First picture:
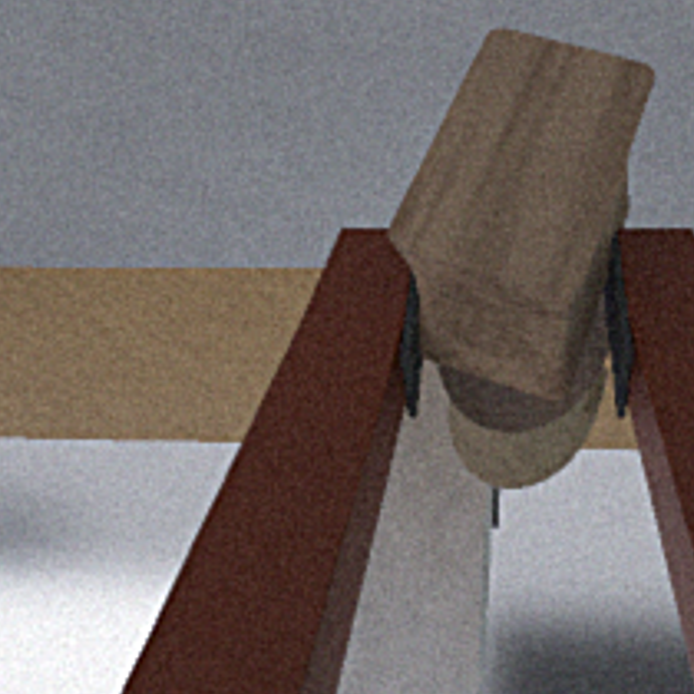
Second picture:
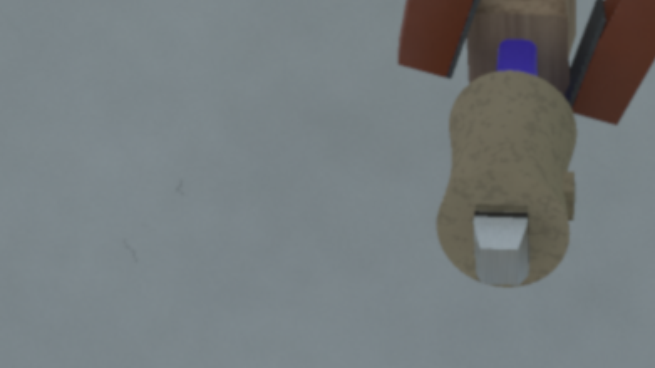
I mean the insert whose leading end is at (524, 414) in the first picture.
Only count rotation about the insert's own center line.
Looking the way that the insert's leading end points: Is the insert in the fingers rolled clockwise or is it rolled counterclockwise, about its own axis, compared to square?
clockwise
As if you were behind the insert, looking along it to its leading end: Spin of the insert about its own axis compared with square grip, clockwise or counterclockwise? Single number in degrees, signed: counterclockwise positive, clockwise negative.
-19
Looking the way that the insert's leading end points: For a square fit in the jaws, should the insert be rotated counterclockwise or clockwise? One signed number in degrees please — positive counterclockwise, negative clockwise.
19
